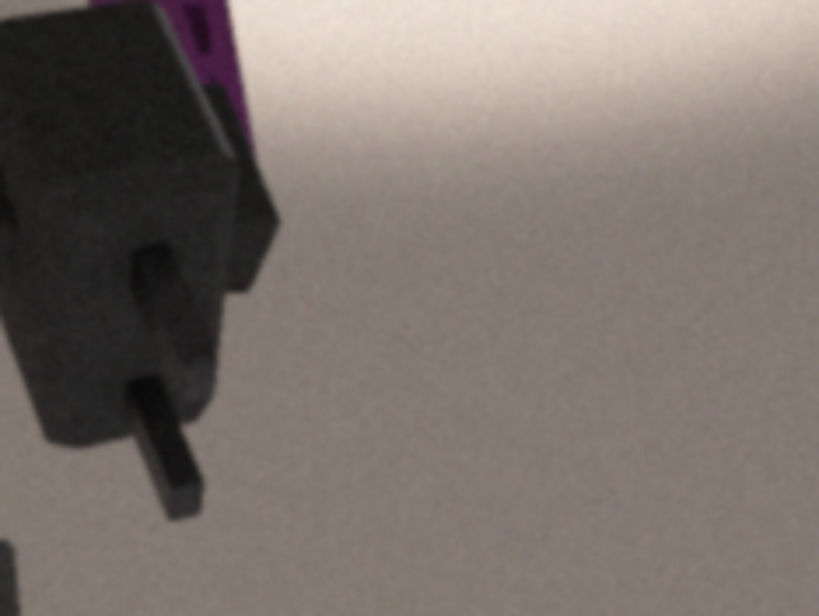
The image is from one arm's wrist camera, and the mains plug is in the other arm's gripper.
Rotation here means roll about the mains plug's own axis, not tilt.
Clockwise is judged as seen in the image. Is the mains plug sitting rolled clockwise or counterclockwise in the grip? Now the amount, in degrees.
Counterclockwise, 12 degrees

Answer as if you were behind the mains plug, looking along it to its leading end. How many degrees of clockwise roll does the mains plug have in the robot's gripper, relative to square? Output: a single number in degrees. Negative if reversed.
12

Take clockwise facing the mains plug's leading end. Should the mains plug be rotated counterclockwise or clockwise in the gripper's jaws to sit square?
Clockwise

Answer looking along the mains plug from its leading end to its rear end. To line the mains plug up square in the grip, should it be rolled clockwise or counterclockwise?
Clockwise

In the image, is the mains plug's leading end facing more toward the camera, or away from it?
Toward
